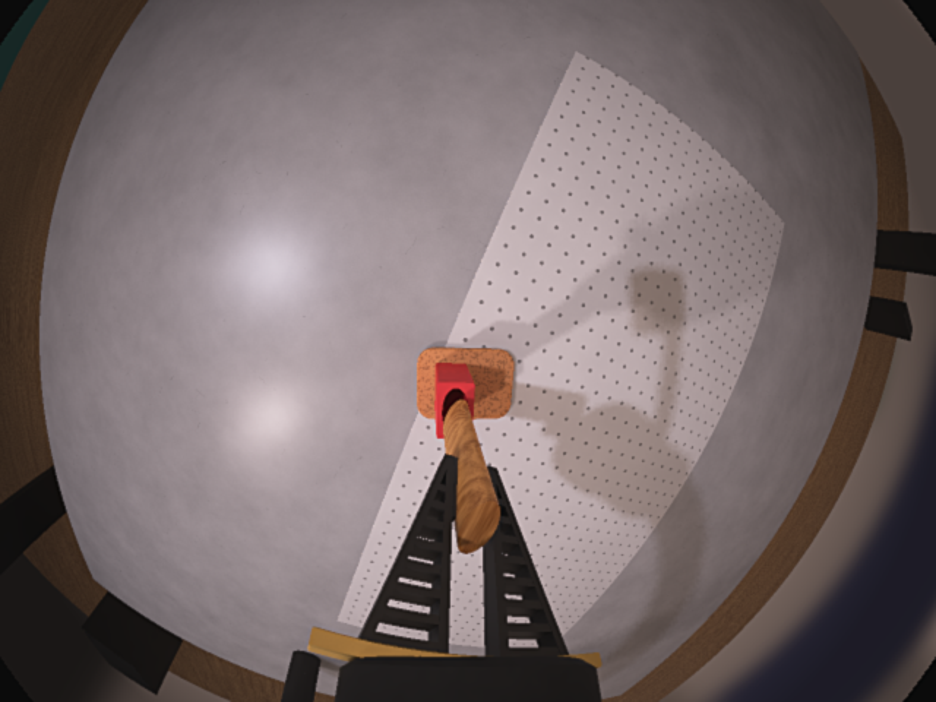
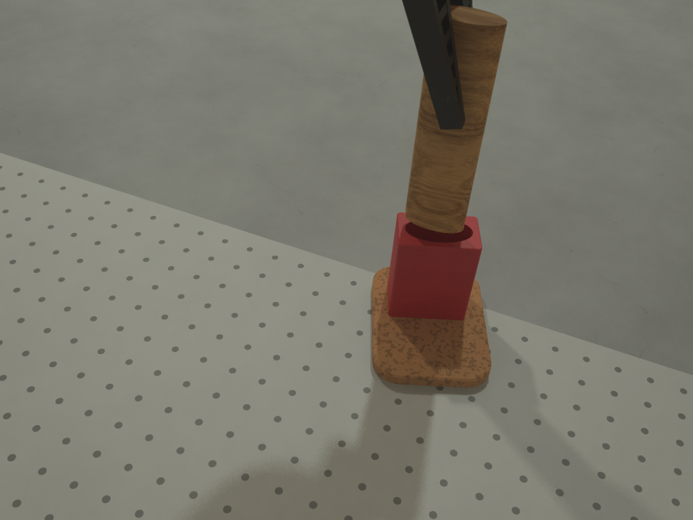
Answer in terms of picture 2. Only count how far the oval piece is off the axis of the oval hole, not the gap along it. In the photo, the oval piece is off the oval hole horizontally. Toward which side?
The left side
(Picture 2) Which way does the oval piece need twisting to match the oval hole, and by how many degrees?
Counterclockwise, 19°
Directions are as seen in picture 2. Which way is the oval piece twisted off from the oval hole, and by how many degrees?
Clockwise, 19°
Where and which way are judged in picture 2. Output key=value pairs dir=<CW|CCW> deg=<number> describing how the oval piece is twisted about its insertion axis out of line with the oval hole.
dir=CW deg=19
